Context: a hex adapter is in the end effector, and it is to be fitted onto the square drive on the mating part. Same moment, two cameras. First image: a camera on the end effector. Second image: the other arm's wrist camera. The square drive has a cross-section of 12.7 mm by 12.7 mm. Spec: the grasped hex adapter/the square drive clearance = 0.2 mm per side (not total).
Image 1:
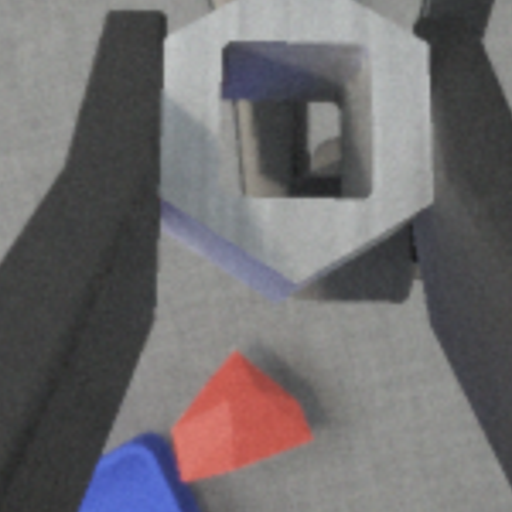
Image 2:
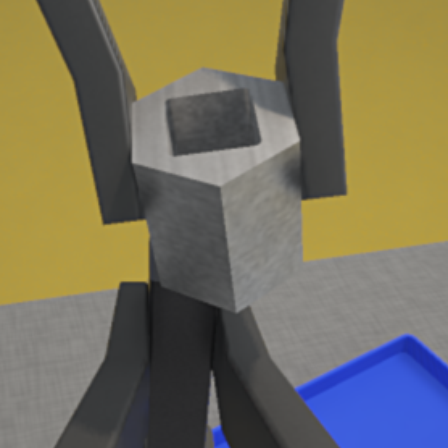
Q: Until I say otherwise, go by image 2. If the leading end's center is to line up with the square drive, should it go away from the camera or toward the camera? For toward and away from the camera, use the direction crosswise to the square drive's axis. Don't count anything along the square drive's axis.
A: Away
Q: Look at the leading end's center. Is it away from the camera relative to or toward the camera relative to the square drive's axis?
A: Toward
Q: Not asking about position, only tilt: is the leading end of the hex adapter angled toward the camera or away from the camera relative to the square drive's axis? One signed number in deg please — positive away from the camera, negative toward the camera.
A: 11.0
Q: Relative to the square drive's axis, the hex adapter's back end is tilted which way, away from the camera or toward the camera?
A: Toward
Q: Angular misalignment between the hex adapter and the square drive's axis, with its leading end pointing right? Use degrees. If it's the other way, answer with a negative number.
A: 8.6
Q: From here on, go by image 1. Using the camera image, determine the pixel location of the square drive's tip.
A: (348, 238)
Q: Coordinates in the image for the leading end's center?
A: (276, 165)
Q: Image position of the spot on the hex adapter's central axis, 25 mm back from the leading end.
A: (294, 125)
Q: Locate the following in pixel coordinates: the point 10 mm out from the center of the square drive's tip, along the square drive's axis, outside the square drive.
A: (341, 246)
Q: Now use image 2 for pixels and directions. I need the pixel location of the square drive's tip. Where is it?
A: (183, 257)
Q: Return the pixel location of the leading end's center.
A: (227, 247)
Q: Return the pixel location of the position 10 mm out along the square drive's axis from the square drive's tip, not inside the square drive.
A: (185, 214)
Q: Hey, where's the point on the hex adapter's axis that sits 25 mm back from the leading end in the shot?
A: (212, 138)
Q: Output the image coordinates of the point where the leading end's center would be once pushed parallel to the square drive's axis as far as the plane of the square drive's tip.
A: (223, 286)
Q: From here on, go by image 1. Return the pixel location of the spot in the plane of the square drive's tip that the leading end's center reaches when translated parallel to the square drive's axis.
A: (286, 163)
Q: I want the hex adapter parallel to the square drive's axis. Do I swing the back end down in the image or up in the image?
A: Down
